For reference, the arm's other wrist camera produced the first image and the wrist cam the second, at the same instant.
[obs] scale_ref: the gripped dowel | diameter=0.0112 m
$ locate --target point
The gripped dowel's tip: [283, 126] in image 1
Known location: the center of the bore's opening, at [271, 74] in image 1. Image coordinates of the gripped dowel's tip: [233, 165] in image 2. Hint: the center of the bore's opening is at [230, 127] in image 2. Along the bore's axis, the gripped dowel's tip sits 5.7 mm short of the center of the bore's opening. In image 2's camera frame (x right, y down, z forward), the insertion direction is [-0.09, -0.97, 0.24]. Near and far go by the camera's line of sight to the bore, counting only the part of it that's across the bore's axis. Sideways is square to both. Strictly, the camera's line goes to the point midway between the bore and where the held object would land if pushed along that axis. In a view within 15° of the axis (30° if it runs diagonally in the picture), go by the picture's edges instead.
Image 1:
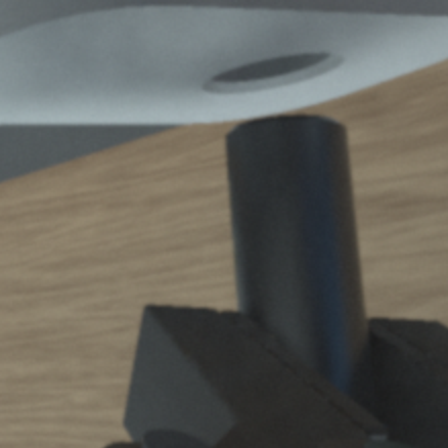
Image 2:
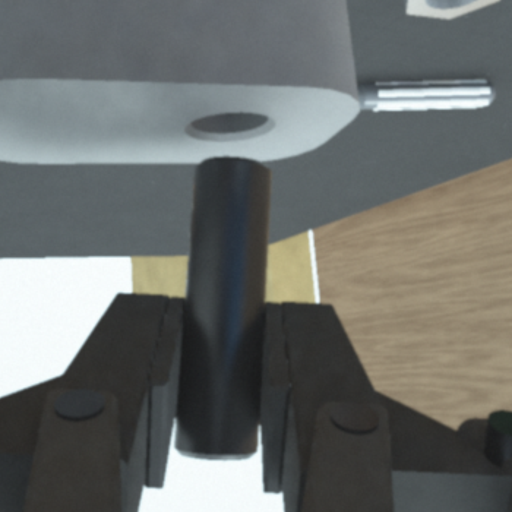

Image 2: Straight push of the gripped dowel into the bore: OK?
Not yet. Swing the gripped dowel's tail end 8° to the right, pivoting on its tip. Then guide it straight in.
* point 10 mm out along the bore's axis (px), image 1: [292, 166]
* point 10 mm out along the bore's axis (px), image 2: [235, 193]
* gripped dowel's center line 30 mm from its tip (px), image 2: [220, 379]
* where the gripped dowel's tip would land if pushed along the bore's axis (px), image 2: [230, 127]
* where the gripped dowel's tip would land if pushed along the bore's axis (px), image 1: [271, 74]
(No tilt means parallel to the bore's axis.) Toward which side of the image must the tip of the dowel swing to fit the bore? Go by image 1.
Left
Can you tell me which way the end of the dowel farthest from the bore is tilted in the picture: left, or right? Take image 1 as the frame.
Left
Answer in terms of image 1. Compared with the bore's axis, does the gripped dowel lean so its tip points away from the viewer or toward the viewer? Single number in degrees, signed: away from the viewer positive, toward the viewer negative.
4
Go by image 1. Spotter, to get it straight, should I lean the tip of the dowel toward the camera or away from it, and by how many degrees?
Toward the camera, 4°
